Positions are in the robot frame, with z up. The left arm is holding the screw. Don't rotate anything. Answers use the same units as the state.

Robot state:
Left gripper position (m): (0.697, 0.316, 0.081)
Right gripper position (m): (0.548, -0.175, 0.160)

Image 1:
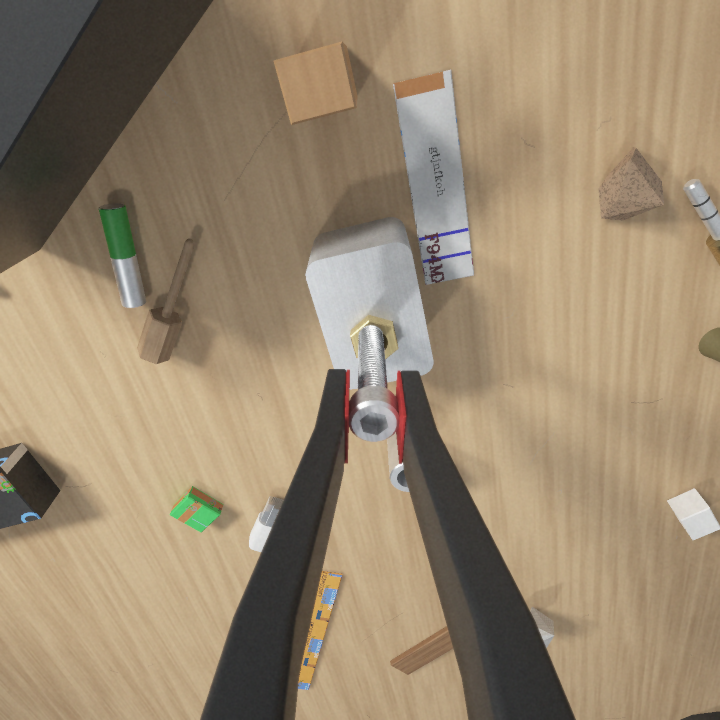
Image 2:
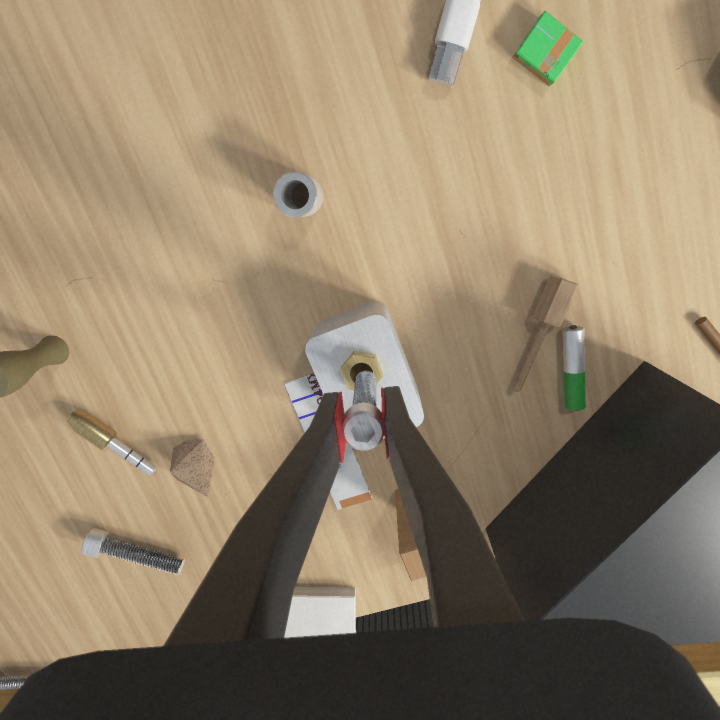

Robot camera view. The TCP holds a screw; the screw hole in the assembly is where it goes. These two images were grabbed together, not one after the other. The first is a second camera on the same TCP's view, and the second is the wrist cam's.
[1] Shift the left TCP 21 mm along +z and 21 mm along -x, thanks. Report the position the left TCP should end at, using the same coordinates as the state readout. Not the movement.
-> (0.676, 0.316, 0.102)
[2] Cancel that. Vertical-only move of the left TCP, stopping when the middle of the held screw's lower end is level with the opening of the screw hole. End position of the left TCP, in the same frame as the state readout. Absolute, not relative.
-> (0.697, 0.316, 0.081)
